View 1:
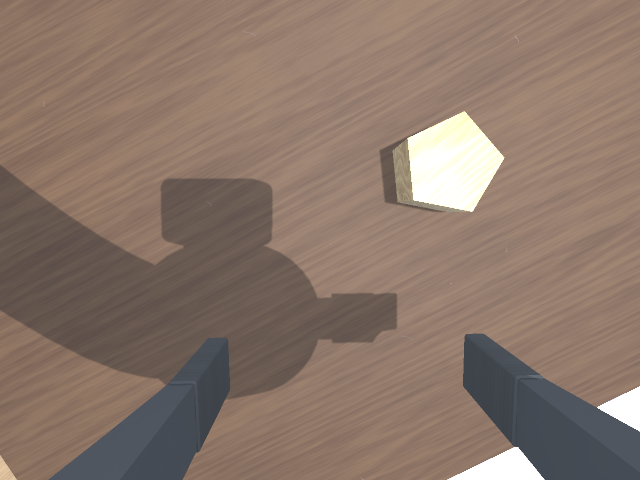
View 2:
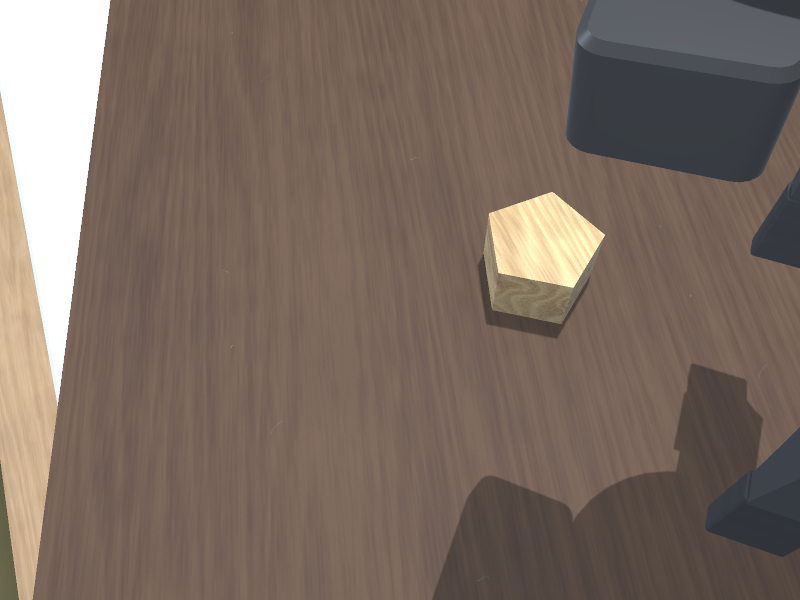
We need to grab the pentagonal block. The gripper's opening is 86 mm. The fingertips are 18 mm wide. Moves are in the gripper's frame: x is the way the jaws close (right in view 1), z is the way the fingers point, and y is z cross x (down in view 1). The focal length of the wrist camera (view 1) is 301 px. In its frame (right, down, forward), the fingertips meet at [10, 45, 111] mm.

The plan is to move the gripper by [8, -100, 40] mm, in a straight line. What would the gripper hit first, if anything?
The pentagonal block
